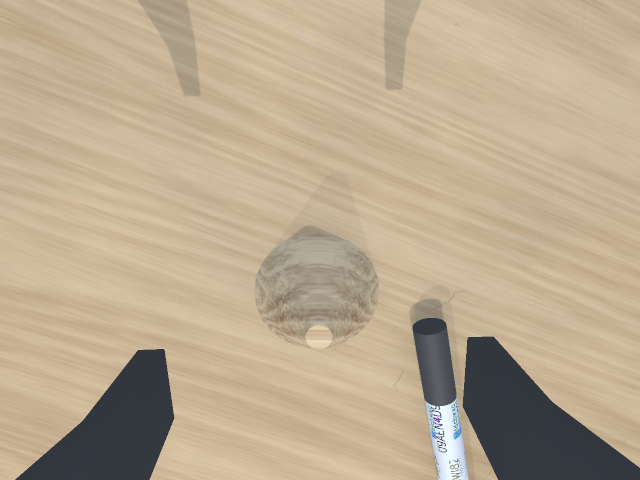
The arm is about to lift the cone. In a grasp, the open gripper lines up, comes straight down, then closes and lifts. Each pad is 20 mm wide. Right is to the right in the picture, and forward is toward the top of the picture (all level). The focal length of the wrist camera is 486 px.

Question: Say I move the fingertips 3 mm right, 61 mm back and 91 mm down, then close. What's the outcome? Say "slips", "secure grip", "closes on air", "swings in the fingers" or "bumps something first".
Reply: closes on air
